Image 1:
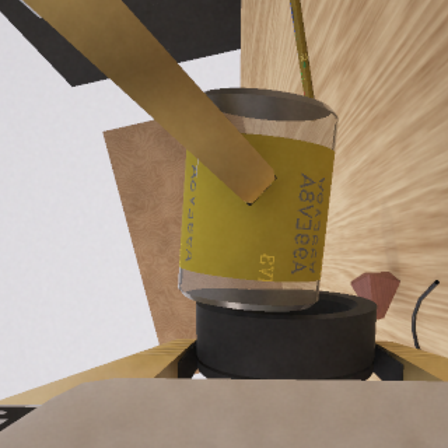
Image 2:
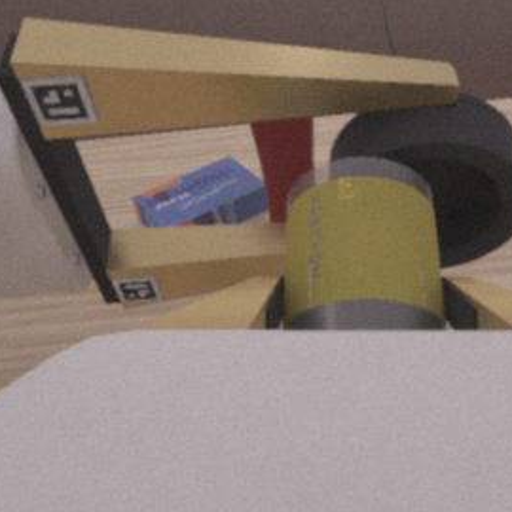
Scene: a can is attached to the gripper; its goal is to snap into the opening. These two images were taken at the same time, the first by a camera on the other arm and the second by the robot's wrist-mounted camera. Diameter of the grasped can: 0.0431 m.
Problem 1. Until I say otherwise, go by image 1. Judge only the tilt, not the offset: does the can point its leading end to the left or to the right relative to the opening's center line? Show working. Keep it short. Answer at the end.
Leading end at [248, 298]
50 mm back along its center line: [262, 130]
If it were straight, that would be at [249, 129]
The difference has a component of 13.7 px to the right
At about 3.43 px/mm, that's 13.7 / 3.43 = 4.0 mm
Its back end leans asin(4.0 / 50) = 5° that way, so its leading end points to the left
Answer: Left
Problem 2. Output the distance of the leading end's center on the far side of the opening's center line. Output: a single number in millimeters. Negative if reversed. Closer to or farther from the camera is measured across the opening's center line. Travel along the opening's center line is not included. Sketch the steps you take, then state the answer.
Image 1: leading end at [248, 298], opening at [285, 301]
Image 2: leading end at [359, 198], opening at [428, 214]
Let g be the gap along the axis, d the offset away from image 1's camera, and s the offset to the right in image 1
s ≈ -12.6 mm
In image 1 it looks 0.7 mm out along the axis: 0.99 g + 0.17 d + 0.01 s = 0.7
In image 2 it looks -19.8 mm across the axis (right is positive): 0.98 d - 0.2 s = -19.8
Solving: g = 4.7 mm, d = -22.8 mm
Answer: -22.8
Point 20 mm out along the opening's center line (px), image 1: [287, 245]
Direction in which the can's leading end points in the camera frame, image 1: [-0.09, 0.98, 0.18]
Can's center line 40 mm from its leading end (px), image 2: [363, 319]
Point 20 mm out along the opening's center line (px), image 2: [434, 265]
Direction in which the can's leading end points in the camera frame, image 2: [0.00, -0.83, 0.56]
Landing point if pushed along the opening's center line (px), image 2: [358, 187]
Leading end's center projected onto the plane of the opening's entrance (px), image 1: [247, 313]
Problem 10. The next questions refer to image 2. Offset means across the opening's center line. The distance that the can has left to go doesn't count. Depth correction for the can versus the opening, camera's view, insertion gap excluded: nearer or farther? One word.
farther
